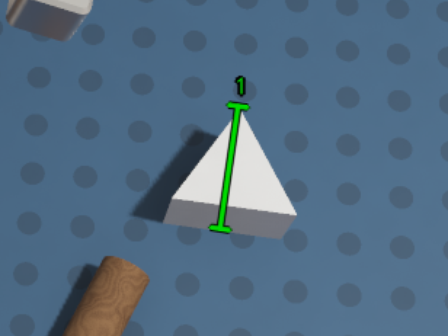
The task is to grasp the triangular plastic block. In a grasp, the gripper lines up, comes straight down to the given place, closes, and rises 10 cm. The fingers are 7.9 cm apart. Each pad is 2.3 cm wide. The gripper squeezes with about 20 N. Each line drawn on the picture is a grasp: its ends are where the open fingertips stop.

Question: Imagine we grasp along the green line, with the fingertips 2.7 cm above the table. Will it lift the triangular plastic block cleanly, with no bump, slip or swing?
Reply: Yes
